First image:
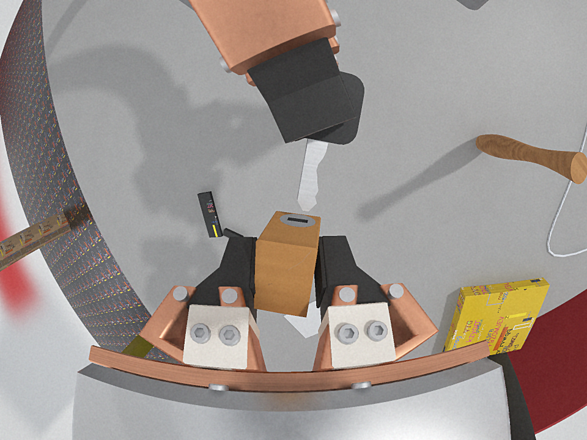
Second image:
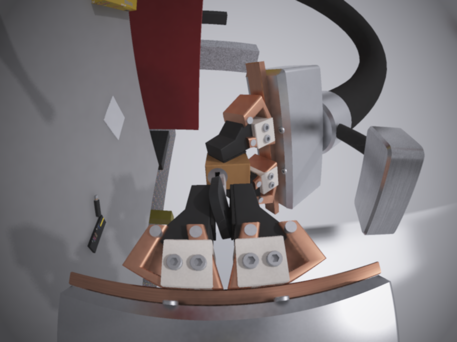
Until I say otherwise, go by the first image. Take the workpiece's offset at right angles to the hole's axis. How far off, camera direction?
3.3 mm too close to the camera.
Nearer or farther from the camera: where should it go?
farther
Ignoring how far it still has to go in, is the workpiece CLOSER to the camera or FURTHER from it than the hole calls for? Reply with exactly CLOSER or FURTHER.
CLOSER
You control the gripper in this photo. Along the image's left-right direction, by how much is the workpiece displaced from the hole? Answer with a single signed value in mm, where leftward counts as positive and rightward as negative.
-2.1 mm
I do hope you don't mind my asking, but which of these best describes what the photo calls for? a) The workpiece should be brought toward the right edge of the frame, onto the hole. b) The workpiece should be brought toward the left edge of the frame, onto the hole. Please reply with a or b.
b
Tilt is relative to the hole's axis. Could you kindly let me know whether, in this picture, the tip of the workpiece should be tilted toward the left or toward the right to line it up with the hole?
The tip should be tilted toward the right.
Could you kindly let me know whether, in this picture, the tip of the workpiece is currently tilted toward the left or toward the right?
The tip is tilted toward the left.
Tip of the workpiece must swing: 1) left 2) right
2
